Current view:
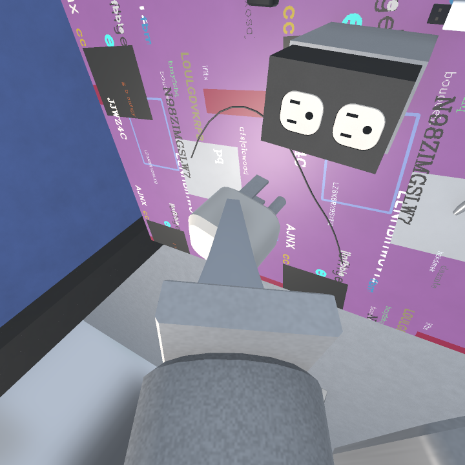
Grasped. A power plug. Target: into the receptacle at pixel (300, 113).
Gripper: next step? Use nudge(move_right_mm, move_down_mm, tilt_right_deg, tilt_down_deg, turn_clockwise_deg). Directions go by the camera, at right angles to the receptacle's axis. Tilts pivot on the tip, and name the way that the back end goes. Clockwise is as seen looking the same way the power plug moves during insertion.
nudge(-19.6, -3.3, 7, -7, -5)
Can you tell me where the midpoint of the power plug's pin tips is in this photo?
(270, 193)
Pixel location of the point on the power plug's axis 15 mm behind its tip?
(251, 213)
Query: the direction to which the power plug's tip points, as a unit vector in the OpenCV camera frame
[0.60, -0.63, 0.49]
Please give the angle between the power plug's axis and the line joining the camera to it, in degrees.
50 deg
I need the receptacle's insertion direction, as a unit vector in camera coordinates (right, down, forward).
[0.51, -0.59, 0.63]
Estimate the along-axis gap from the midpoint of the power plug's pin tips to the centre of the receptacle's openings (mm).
86.8 mm
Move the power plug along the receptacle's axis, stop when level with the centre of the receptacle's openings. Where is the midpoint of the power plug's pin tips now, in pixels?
(328, 125)
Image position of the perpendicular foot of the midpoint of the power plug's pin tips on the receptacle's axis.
(233, 175)
